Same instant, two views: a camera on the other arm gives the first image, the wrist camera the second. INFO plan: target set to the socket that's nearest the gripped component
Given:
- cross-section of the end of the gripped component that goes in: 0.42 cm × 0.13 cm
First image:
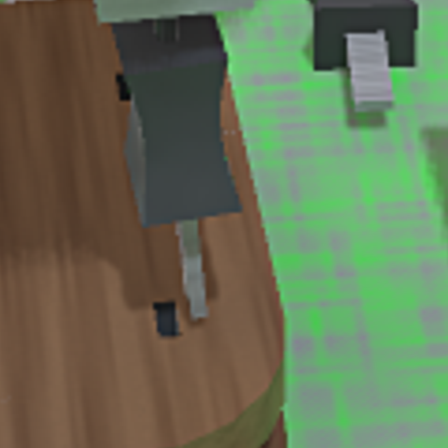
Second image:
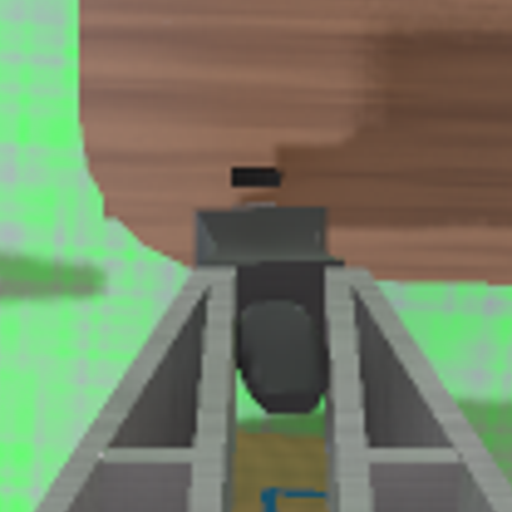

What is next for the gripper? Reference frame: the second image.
Tilt the gripped component's back end 3° left and 3° away from the camera, pivoting on its tip. Roll it 2° clockwise, as seen from its back end. Move the gripped component 0.0025 m towards the camera. Then slide it straight in.
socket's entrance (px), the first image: (166, 319)
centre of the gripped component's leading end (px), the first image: (195, 303)
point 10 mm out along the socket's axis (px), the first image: (161, 228)
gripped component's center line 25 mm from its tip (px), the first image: (168, 56)
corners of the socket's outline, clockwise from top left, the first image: (152, 302), (174, 300), (180, 336), (158, 338)
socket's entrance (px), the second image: (256, 177)
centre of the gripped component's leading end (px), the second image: (252, 209)
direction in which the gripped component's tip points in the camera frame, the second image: [-0.07, -0.33, 0.94]
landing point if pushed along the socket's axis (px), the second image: (252, 203)
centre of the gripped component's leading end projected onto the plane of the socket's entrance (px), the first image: (196, 318)
